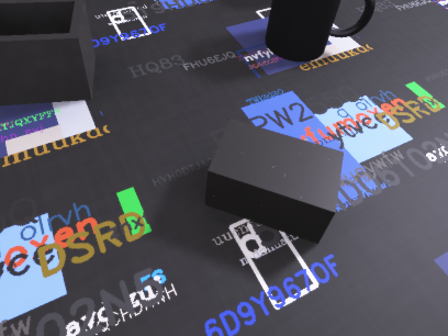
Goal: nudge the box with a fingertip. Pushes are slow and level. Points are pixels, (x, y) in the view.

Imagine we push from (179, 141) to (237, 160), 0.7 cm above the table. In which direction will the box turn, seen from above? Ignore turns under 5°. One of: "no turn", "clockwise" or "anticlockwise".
clockwise
